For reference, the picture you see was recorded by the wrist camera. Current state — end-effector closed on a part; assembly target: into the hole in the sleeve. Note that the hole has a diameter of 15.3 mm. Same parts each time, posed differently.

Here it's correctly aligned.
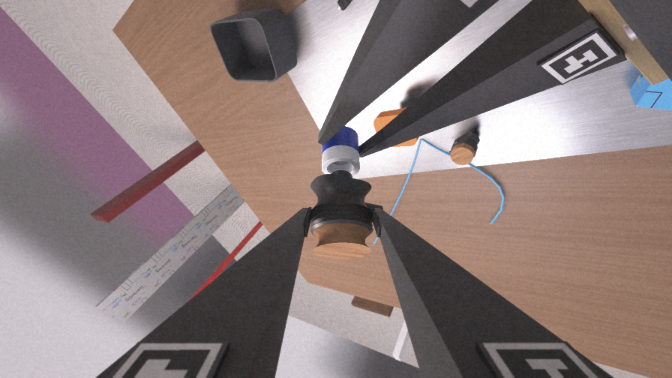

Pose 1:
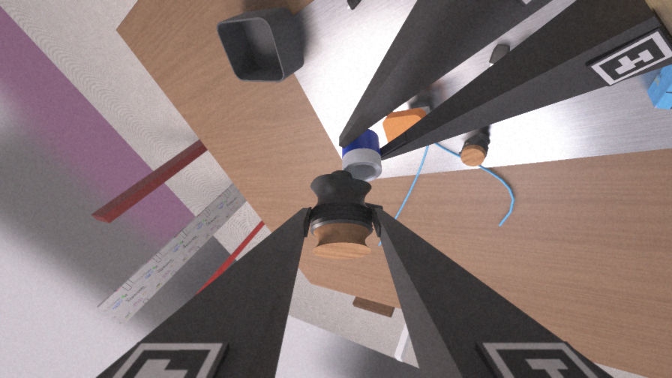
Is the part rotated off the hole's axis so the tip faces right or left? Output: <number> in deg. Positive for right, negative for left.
0.0
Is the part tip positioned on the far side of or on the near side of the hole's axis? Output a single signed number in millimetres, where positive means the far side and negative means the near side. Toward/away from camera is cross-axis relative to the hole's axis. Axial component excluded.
2.5
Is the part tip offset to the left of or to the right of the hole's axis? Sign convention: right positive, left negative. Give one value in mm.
-12.5
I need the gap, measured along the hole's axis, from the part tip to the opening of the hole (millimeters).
0.2
